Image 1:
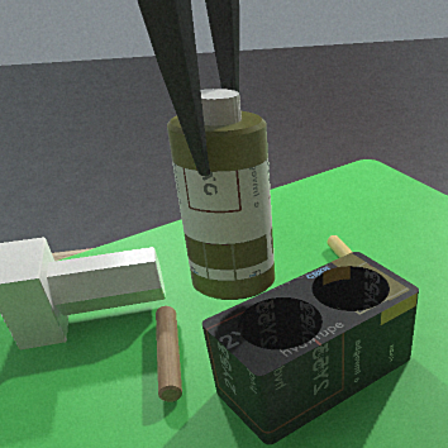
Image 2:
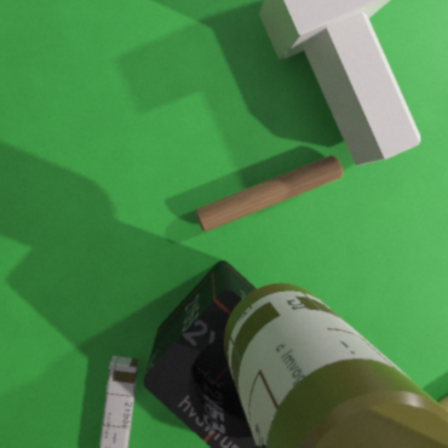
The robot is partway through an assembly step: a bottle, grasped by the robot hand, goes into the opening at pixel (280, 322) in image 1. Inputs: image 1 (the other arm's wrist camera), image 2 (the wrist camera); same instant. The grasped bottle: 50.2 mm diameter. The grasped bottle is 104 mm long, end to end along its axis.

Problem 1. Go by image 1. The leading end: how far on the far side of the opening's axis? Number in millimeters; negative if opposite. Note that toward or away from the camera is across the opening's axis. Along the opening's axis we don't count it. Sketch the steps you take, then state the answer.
Image 1: leading end at [234, 281], opening at [280, 322]
Image 2: leading end at [277, 337], opening at [240, 385]
Let g be the gap along the axis, d the offset away from image 1's camera, and s the offset to the right in image 1
s ≈ -24.7 mm
In image 1 it looks 27.0 mm out along the axis: 0.79 g + 0.62 d + 0.03 s = 27.0
In image 2 it looks 20.2 mm across the axis (right is positive): 0.99 d + 0.16 s = 20.2
Solving: g = 16.0 mm, d = 24.4 mm
=> 24.4
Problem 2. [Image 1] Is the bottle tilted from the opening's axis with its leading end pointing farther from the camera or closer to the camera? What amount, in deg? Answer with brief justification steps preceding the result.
If it were straight, the bottle would be seen about 56° from end-on
It's seen about 63° from end-on
Its tail end leans 63 - 56 = 7° farther from the camera, so its leading end points closer to the camera
=> 7° closer
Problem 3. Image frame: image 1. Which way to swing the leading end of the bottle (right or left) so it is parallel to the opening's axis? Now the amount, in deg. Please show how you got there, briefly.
Leading end at [234, 281]
50 mm back along its center line: [225, 200]
If it were straight, that would be at [222, 205]
The difference has a component of 3.3 px right
At about 1.83 px/mm, that's 3.3 / 1.83 = 1.8 mm
Its tail end leans asin(1.8 / 50) = 2° that way, so its leading end points left
=> 2° right
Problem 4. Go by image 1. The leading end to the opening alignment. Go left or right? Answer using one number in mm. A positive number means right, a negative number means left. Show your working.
Leading end at [234, 281], opening at [280, 322]
Gap along the axis ≈ 16.1 mm
Pushed straight in, it lands at [237, 302]
Its miss has a component of 40.1 px left
Scale that way ≈ 1.63 px/mm
Offset = 40.1 / 1.63 = 24.6 mm
=> 24.6
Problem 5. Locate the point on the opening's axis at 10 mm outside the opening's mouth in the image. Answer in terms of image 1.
[279, 308]
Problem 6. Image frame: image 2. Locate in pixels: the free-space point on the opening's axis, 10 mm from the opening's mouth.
[241, 397]
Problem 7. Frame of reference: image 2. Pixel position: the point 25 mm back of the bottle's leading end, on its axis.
[296, 363]
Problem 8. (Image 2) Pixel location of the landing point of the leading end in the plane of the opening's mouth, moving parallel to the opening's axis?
[272, 323]
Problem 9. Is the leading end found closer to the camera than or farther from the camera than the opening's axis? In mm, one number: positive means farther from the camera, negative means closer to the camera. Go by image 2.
-26.0
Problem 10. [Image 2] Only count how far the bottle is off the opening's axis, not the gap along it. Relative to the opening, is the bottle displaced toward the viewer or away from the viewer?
Toward the viewer
